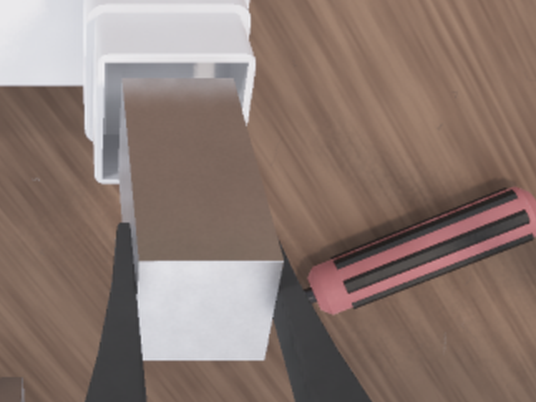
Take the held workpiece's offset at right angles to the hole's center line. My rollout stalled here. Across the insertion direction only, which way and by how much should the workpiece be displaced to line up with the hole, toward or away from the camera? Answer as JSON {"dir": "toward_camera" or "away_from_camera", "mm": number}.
{"dir": "away_from_camera", "mm": 2}
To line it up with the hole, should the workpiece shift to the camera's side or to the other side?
the other side
